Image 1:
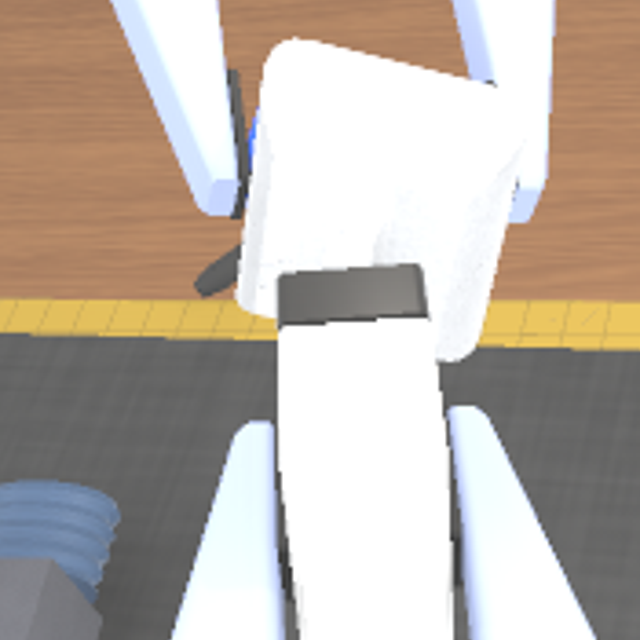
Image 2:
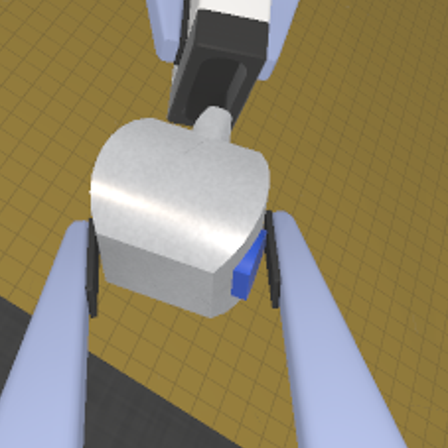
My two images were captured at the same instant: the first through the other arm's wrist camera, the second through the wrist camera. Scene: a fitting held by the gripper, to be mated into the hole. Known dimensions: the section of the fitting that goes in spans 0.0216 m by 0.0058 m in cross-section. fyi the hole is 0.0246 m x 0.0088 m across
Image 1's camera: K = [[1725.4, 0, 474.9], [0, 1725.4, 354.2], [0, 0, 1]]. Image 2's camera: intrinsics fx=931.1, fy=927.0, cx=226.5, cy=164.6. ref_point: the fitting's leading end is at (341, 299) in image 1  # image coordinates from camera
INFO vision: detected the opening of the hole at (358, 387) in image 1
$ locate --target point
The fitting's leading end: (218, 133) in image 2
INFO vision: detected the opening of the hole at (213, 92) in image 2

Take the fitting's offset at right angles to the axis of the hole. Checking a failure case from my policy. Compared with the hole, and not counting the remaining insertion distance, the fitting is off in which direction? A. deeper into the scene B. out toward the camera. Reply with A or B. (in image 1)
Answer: B

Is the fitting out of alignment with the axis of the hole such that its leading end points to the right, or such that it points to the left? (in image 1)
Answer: left

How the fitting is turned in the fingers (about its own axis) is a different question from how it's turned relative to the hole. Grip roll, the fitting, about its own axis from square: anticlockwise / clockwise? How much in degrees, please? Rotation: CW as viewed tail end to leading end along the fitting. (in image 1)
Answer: clockwise, 1°

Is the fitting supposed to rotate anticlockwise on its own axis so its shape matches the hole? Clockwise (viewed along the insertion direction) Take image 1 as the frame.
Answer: no

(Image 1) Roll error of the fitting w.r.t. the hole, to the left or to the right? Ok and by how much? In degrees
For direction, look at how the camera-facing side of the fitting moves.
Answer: right, 12°

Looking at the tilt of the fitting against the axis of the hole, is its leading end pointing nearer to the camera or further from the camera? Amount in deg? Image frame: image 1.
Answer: nearer, 1°

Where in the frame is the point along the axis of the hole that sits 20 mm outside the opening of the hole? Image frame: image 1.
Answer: (349, 270)

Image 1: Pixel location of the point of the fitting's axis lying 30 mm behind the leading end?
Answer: (399, 150)

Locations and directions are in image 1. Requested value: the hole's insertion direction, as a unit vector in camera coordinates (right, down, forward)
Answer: [0.10, 0.61, -0.78]

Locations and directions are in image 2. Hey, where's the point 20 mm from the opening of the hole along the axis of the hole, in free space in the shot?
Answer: (204, 185)

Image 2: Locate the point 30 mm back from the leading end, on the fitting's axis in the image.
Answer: (157, 274)

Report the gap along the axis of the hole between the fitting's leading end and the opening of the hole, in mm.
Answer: 10.6 mm

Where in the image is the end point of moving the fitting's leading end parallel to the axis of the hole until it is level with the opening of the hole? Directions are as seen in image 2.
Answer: (222, 85)

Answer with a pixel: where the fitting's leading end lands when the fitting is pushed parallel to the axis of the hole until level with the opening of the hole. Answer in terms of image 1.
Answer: (345, 363)
